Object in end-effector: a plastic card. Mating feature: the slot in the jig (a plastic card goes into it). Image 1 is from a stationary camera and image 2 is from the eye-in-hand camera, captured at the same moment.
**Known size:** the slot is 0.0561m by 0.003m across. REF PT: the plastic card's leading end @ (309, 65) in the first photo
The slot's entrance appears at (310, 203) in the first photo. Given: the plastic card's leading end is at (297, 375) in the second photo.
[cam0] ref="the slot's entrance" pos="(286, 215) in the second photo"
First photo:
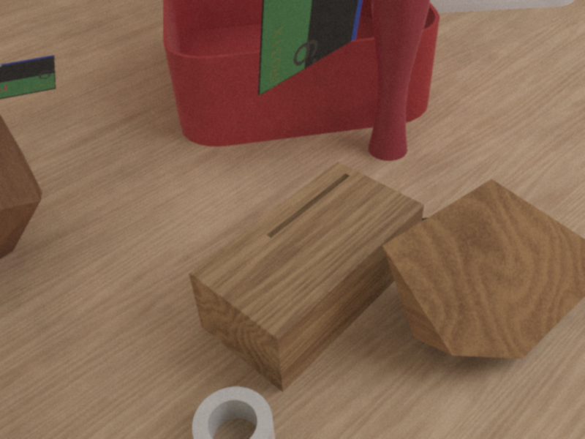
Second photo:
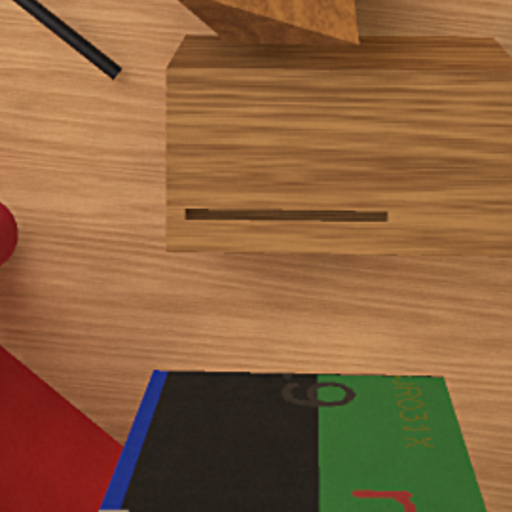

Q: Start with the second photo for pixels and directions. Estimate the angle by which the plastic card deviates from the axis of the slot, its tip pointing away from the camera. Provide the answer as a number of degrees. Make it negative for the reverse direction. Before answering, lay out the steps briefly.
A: If it were straight, the plastic card would be seen about 33° from end-on
It's seen about 24° from end-on
Its tail end leans 33 - 24 = 9° toward the camera, so its tip points away from the camera
Answer: 9
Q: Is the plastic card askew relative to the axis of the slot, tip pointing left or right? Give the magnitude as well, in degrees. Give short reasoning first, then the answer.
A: Tip at (297, 375)
30 mm back along its center line: (294, 473)
If it were straight, that would be at (295, 507)
The difference has a component of 2.1 px left
At about 6.66 px/mm, that's 2.1 / 6.66 = 0.3 mm
Its tail end leans asin(0.3 / 30) = 1° that way, so its tip points right
Answer: 1 deg right
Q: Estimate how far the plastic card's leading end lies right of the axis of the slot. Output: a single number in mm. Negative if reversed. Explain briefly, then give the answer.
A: Tip at (297, 375), slot at (286, 215)
Gap along the axis ≈ 74.9 mm
Pushed straight in, it lands at (301, 196)
Its miss has a component of 14.3 px right
Scale that way ≈ 3.62 px/mm
Offset = 14.3 / 3.62 = 4.0 mm
Answer: 4.0
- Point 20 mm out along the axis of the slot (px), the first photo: (309, 170)
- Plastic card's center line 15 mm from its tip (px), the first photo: (314, 29)
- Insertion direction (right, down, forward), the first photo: [0.04, 0.73, 0.68]
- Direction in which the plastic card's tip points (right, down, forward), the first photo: [-0.08, 0.65, 0.76]
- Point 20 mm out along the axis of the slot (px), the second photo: (283, 252)
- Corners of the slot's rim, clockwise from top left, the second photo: (185, 208), (387, 211), (387, 222), (185, 219)
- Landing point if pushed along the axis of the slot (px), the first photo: (313, 213)
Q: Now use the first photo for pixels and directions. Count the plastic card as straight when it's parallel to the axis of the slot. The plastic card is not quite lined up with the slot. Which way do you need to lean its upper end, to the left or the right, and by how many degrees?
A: To the left, 7°
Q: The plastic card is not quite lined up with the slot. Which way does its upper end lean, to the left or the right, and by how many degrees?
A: To the right, 7°
